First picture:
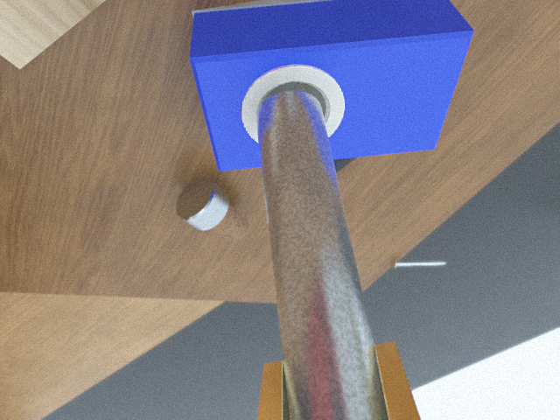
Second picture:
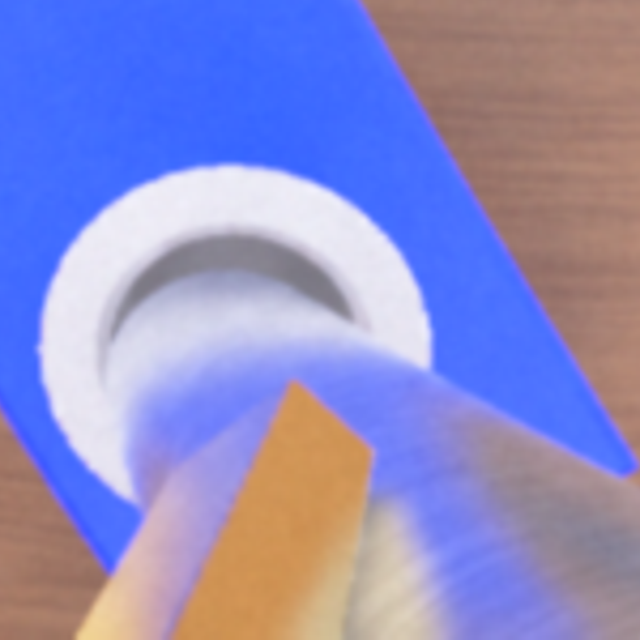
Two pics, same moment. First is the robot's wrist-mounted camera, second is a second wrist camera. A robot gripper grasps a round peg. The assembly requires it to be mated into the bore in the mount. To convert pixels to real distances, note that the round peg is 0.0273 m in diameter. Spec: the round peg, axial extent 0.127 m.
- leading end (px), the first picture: (288, 115)
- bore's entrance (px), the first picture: (293, 113)
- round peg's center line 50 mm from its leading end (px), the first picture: (307, 224)
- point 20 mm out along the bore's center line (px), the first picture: (299, 145)
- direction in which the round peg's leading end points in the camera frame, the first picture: [-0.12, -0.87, 0.47]
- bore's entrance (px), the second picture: (235, 357)
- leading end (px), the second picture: (228, 390)
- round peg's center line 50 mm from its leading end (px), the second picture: (315, 495)
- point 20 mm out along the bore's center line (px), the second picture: (233, 408)
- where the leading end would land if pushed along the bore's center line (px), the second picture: (229, 382)
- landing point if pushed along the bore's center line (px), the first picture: (288, 110)
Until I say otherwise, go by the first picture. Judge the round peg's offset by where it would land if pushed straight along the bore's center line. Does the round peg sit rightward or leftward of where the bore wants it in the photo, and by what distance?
Leftward, 2.0 mm
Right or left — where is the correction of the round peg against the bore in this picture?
Right
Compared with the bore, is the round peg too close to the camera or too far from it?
Too close
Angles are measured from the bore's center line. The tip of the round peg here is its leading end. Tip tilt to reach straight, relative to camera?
11° away from the camera.
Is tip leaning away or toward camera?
toward
